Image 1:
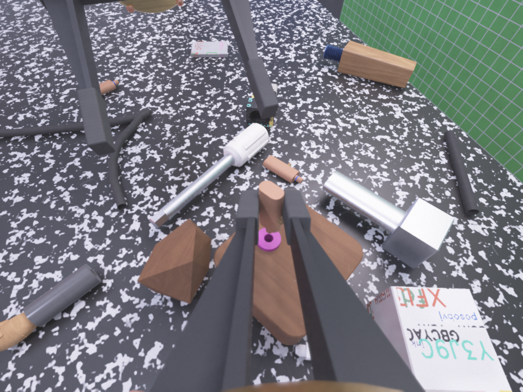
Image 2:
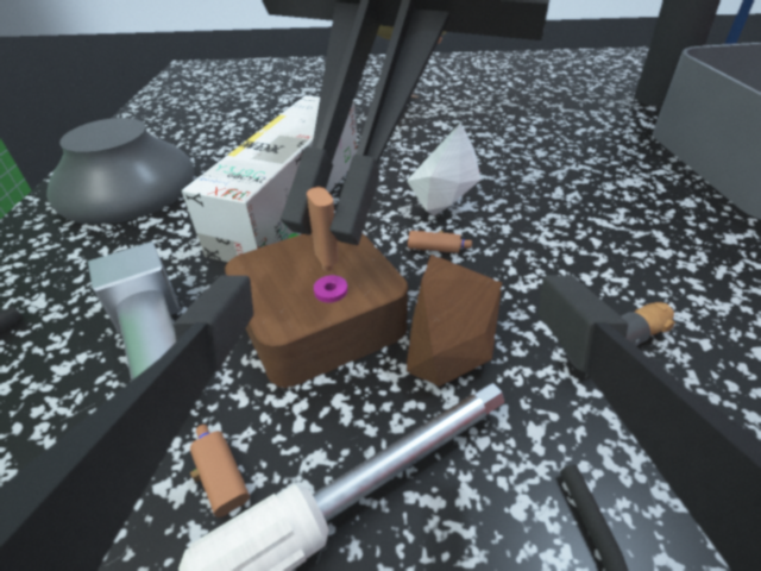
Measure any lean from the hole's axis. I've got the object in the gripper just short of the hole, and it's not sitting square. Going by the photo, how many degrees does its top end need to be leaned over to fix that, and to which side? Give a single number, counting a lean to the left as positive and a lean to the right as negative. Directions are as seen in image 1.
-2°
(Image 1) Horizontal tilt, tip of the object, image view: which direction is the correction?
Left
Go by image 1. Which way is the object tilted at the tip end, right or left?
Right
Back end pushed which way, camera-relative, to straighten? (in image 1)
Toward the camera.
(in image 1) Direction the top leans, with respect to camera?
Away from the camera.
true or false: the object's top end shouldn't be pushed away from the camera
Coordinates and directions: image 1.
true
